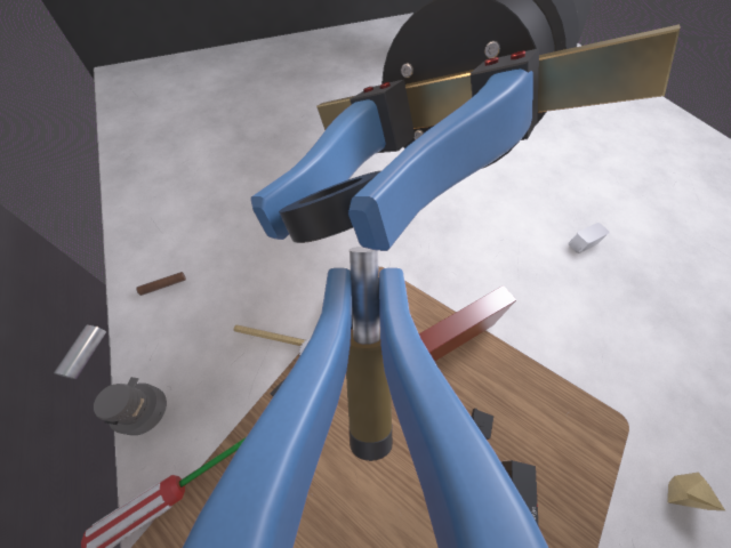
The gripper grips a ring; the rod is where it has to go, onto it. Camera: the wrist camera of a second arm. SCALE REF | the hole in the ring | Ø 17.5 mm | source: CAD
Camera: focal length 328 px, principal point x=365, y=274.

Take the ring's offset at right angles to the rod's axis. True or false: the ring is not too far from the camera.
False
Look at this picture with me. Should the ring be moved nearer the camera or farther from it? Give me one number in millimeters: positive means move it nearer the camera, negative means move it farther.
+3.4 mm
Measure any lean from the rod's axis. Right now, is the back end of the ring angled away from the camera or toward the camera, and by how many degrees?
Toward the camera, 4 degrees
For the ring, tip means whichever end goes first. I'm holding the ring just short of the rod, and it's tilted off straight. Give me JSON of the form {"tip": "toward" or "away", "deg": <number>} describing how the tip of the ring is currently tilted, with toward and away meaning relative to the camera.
{"tip": "away", "deg": 4}
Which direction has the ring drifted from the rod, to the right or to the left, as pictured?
It has drifted to the left.
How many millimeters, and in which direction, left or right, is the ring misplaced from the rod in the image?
5.2 mm, left
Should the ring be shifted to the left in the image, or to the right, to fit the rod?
It should be shifted to the right.
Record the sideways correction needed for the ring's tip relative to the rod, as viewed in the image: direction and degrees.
Left, 18°
